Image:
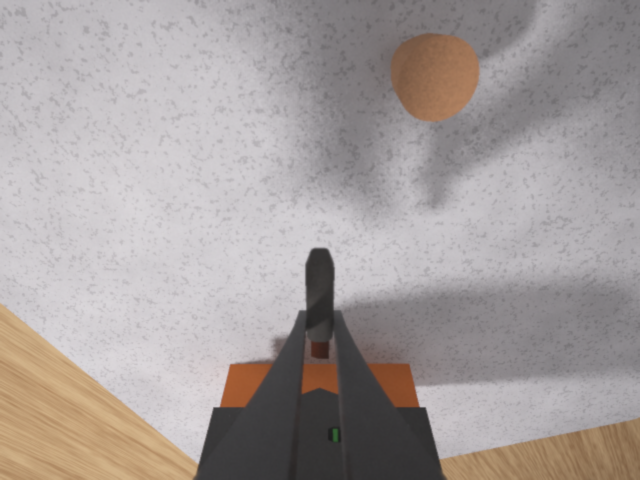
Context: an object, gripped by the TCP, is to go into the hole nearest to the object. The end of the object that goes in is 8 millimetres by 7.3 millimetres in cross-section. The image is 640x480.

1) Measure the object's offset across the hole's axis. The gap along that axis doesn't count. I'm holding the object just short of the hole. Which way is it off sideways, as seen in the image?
Left.
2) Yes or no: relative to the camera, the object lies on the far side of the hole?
No
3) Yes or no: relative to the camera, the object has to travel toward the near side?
No
